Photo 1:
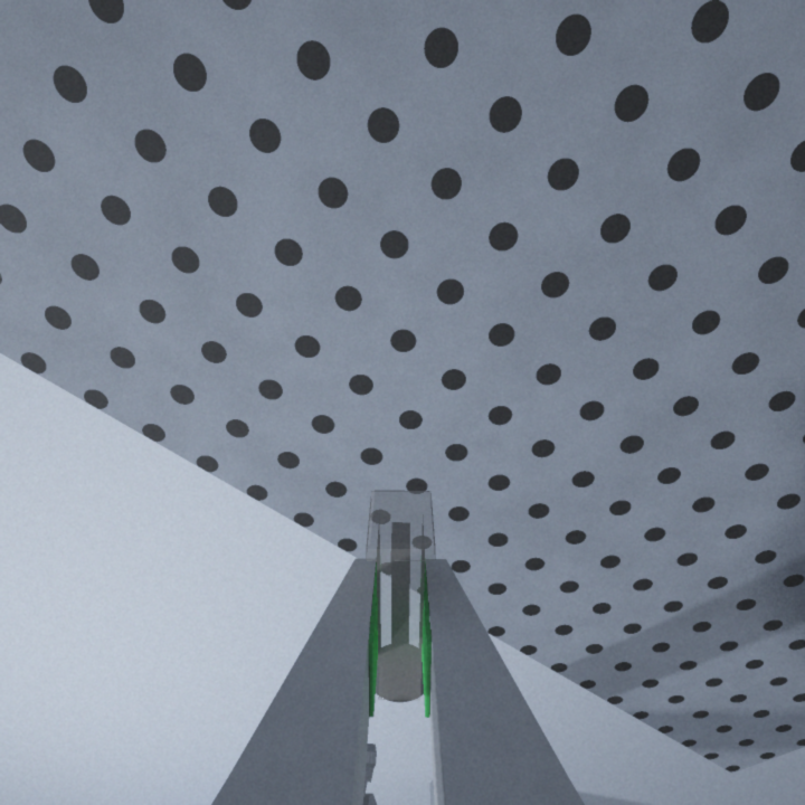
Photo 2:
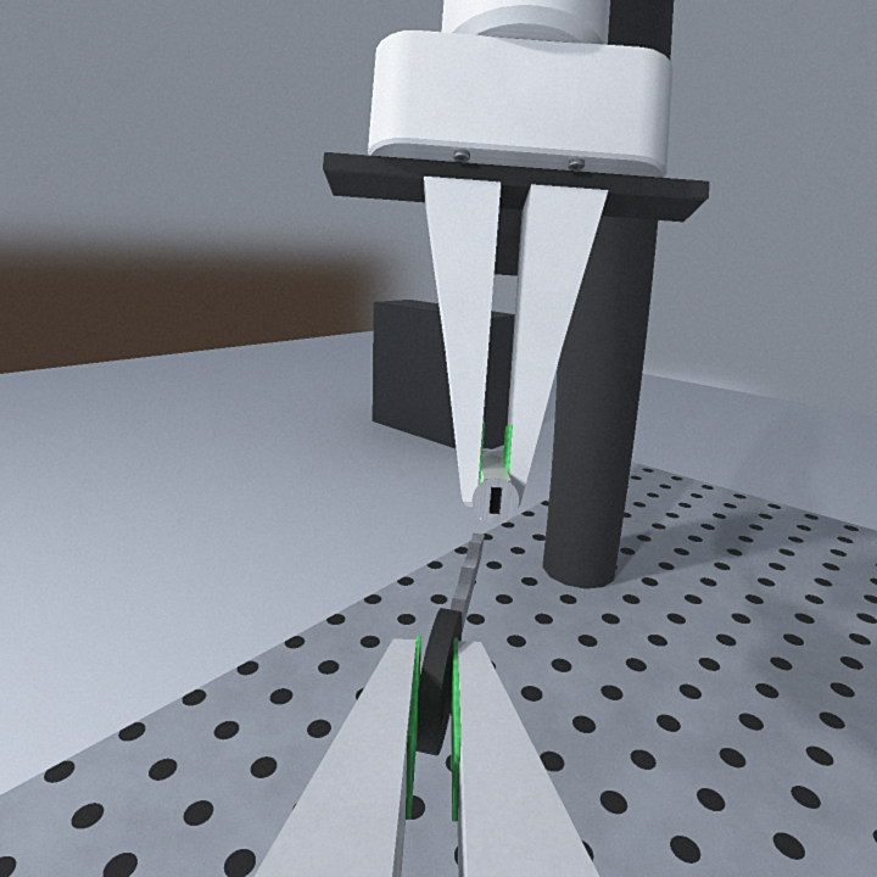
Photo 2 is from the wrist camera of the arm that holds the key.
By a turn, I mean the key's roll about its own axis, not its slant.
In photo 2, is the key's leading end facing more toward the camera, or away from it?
Away

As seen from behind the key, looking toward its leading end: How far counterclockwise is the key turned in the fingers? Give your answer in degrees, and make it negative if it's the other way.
-1
